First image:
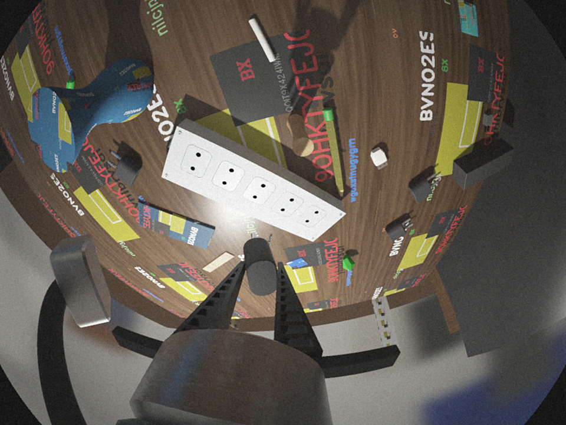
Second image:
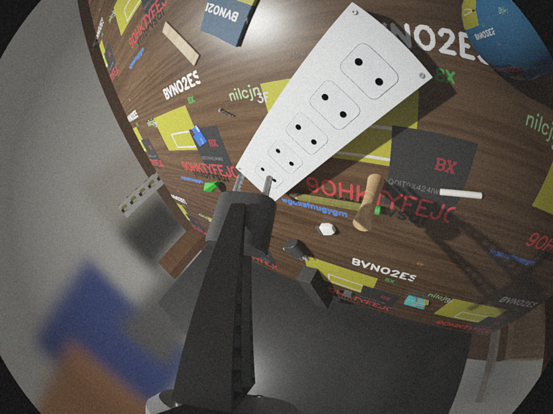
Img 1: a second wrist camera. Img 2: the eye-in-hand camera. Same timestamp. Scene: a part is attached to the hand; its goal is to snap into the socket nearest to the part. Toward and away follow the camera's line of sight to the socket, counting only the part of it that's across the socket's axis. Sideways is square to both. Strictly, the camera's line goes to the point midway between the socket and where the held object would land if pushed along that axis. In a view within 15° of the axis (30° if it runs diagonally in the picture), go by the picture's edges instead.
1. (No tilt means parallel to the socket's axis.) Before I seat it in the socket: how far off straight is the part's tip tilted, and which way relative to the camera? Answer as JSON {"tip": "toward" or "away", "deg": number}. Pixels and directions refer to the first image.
{"tip": "away", "deg": 23}
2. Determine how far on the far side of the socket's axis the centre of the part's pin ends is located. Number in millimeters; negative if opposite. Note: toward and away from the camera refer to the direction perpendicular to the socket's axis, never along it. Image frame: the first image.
3.5
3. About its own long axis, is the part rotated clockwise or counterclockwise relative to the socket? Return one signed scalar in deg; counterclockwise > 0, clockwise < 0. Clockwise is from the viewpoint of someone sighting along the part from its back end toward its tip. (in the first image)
34
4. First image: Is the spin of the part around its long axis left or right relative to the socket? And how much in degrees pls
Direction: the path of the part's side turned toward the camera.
left, 34 degrees
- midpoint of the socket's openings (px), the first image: (258, 191)
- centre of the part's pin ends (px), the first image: (254, 243)
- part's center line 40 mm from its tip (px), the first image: (261, 271)
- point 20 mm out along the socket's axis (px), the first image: (258, 203)
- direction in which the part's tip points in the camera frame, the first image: [-0.24, -0.38, 0.89]
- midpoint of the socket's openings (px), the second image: (306, 134)
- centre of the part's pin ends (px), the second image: (255, 176)
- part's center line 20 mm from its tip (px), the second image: (247, 202)
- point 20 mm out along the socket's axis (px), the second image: (295, 144)
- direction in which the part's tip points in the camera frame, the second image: [0.17, -0.86, 0.48]
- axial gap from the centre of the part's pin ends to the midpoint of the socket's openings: 70.2 mm
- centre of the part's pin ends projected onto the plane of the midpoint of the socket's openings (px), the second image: (302, 132)
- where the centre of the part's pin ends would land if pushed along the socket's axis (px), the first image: (257, 193)
